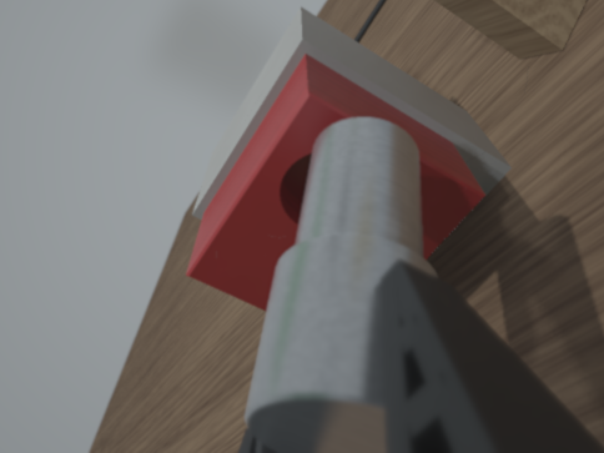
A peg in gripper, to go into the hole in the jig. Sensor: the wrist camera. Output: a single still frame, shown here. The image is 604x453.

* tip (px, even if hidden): [365, 152]
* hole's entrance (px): [327, 193]
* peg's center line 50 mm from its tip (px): [348, 387]
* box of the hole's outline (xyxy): [279, 150, 376, 232]
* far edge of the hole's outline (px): [335, 232]
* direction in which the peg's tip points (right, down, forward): [0.15, -0.67, 0.72]
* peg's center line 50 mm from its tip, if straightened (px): [413, 332]
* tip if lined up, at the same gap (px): [328, 203]
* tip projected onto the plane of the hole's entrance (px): [362, 143]

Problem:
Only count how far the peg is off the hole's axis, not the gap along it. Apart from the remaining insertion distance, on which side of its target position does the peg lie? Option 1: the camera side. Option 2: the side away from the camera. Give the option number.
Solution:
1

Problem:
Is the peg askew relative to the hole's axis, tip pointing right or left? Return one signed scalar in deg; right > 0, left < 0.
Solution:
12

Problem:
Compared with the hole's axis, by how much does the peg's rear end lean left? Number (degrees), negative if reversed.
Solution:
12

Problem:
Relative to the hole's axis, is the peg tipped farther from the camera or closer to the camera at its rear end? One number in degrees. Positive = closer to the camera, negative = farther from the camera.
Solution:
-14

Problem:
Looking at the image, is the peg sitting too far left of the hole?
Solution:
No

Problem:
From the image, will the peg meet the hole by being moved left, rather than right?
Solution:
Yes
